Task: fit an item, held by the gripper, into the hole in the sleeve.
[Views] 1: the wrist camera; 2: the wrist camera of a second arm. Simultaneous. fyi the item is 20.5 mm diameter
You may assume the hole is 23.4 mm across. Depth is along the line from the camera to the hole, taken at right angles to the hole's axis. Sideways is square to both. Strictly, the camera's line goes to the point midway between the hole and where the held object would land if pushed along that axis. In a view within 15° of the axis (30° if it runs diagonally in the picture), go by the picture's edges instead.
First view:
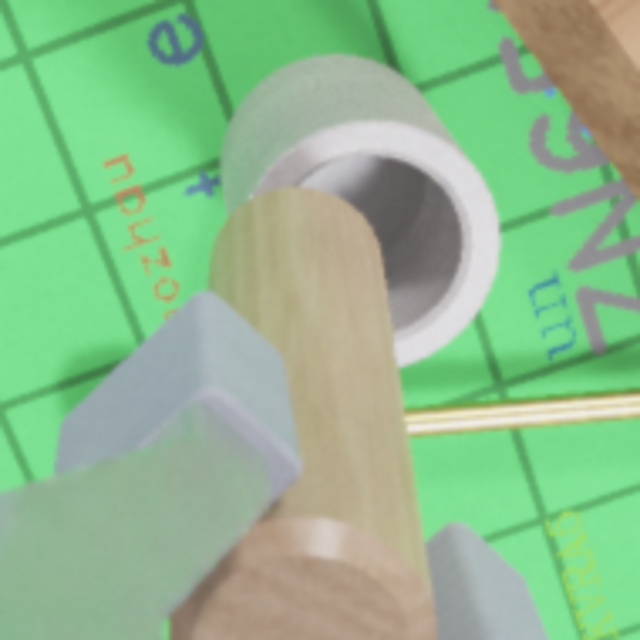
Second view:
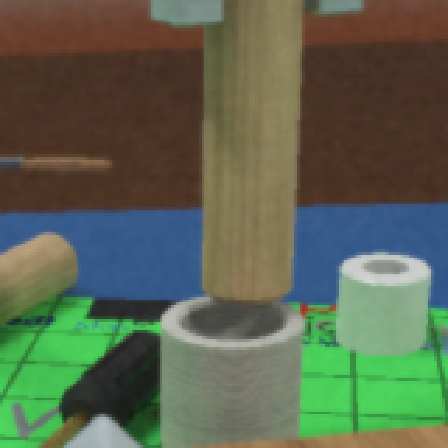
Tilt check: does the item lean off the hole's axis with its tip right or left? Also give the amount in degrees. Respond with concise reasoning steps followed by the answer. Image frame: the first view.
Tip at (295, 262)
50 mm back along its center line: (298, 451)
If it were straight, that would be at (344, 432)
The difference has a component of 50.0 px left
At about 10.77 px/mm, that's 50.0 / 10.77 = 4.6 mm
Its rear end leans asin(4.6 / 50) = 5° that way, so its tip points right
So: Right, 5°

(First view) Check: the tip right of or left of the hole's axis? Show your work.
Tip at (295, 262), hole at (368, 250)
Gap along the axis ≈ 2.3 mm
Pushed straight in, it lands at (293, 257)
Its miss has a component of 72.7 px left
Scale that way ≈ 8.28 px/mm
Offset = 72.7 / 8.28 = 8.8 mm
So: Left
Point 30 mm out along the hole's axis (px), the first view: (406, 338)
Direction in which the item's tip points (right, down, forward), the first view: [0.06, -0.39, 0.92]
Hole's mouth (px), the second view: (232, 318)
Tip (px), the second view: (246, 295)
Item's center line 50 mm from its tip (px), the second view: (252, 70)
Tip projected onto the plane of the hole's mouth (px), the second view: (246, 305)
